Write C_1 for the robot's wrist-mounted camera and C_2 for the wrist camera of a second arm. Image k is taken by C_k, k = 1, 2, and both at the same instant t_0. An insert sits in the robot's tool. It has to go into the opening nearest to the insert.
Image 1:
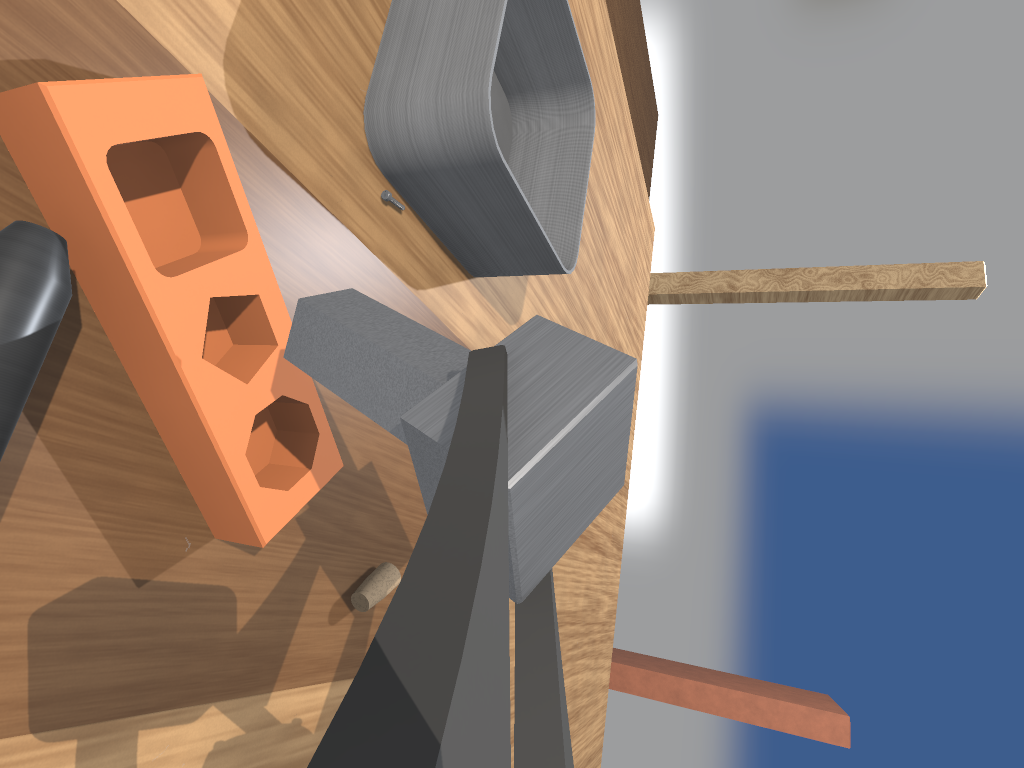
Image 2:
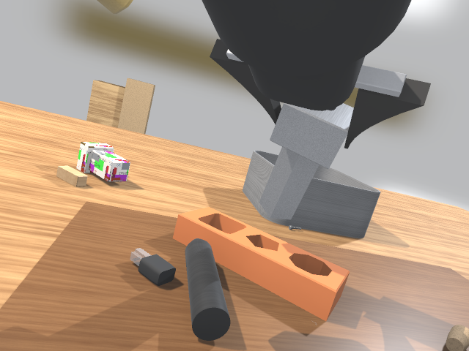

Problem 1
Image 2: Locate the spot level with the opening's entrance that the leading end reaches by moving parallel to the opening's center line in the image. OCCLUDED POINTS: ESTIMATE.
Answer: (266, 240)
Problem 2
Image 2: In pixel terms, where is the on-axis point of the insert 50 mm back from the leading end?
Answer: (295, 167)
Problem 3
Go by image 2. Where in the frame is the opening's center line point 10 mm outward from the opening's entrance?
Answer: (266, 232)
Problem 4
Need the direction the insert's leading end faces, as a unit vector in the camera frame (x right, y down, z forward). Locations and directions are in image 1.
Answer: [-0.75, -0.41, 0.52]
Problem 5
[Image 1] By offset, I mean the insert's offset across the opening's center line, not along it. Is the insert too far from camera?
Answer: Yes
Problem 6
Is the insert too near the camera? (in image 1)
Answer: No
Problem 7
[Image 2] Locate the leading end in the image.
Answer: (276, 208)
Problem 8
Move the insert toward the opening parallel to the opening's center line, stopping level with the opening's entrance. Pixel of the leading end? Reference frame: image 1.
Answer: (253, 330)
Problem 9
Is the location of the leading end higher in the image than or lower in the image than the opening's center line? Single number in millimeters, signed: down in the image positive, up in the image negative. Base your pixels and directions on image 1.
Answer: -2.2
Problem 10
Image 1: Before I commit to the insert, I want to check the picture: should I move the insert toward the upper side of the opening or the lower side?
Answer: Move it toward the lower side in the picture.
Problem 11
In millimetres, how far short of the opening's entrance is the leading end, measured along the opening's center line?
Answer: 33.4 mm
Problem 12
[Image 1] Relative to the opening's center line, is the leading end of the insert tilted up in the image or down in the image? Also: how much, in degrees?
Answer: Up, 21 degrees
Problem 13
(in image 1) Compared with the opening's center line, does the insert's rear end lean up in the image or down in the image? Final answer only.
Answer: Down
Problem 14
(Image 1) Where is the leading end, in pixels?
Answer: (325, 330)
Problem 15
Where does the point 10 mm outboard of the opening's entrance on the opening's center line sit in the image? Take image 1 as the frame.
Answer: (261, 336)
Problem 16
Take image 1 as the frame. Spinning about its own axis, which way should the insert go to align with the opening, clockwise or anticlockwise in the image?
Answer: It should go clockwise.
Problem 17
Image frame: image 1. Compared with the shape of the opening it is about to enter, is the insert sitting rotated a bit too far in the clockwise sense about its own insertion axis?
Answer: No
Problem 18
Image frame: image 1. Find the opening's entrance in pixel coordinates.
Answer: (241, 336)
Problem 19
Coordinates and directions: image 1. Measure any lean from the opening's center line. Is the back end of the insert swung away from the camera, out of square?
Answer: No
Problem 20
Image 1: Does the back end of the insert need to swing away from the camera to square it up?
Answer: Yes
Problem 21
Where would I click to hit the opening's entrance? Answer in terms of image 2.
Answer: (263, 242)
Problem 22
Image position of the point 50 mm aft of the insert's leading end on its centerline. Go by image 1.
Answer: (420, 389)
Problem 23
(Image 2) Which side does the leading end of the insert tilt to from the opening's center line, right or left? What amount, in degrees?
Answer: Left, 6 degrees
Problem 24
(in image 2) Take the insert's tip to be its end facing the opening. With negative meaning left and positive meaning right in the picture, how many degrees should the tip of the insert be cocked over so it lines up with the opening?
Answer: 6°
